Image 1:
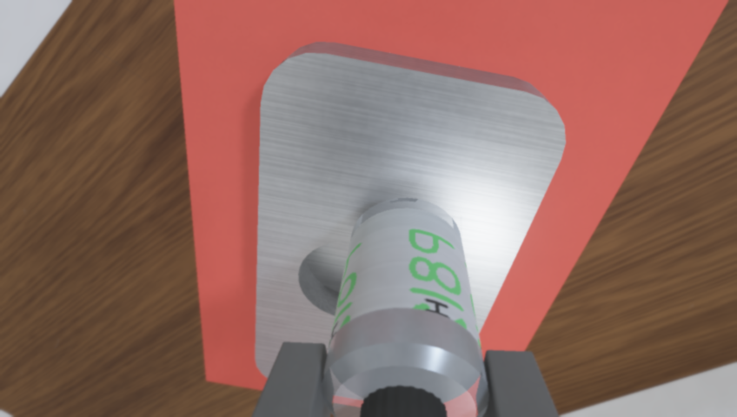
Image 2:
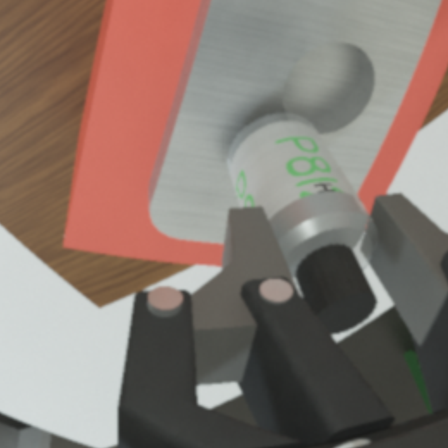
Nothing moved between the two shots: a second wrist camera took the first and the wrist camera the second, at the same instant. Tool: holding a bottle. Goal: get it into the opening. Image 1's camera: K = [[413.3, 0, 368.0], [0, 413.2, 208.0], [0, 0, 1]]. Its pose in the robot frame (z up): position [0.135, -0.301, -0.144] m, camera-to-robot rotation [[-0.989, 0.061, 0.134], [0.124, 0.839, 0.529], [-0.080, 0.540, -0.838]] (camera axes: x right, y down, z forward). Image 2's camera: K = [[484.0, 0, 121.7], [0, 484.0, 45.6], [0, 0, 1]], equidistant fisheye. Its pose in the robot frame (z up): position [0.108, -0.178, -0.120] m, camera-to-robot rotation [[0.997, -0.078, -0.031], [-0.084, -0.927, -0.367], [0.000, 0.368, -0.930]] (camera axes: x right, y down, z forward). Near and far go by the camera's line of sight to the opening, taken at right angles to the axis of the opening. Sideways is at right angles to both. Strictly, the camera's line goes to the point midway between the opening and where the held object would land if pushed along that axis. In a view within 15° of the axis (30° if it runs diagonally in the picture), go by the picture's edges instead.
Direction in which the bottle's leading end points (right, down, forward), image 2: [0.00, -0.37, 0.93]
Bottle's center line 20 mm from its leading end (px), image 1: (404, 306)
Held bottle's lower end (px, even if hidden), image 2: (272, 150)
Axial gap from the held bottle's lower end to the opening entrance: 2 mm
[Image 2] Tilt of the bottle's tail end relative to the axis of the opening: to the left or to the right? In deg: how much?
0.0 deg
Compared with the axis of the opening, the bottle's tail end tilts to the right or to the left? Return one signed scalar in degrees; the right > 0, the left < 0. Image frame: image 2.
0.0
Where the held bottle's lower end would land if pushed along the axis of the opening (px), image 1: (405, 233)
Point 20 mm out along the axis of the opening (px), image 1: (337, 350)
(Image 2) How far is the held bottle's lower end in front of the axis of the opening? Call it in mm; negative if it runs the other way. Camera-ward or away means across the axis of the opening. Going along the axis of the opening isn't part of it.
-4
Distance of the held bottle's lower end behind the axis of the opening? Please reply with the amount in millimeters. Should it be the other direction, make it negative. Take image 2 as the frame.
4
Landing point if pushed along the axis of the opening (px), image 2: (270, 145)
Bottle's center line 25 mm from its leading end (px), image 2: (302, 216)
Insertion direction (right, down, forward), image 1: [0.08, -0.54, 0.84]
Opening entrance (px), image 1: (349, 282)
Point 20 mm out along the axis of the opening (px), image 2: (364, 132)
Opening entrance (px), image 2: (330, 90)
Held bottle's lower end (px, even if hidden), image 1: (405, 239)
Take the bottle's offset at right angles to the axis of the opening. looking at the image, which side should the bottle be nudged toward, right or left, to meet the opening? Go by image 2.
right
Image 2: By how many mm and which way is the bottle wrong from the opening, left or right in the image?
20 mm left
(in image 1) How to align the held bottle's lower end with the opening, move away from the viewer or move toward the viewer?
Away
